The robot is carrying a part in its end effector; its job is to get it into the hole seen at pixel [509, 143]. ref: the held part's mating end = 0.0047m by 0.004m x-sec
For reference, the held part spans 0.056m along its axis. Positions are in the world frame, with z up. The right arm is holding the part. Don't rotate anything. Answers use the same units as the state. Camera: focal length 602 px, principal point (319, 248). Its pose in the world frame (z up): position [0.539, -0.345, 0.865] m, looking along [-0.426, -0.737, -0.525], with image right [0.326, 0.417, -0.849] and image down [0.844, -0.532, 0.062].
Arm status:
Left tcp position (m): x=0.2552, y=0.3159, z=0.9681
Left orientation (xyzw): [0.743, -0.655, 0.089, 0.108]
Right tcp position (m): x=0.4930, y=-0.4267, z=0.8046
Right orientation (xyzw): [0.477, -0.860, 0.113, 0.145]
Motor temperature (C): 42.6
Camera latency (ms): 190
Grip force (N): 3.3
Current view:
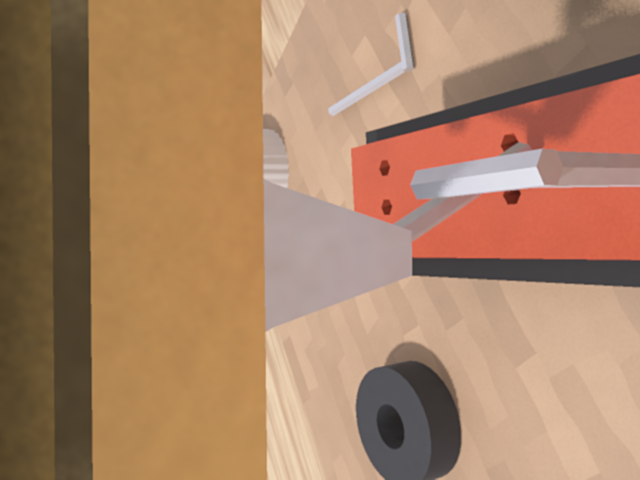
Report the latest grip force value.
3.3 N
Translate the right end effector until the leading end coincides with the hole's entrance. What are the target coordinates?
x=0.4871, y=-0.4311, z=0.8011
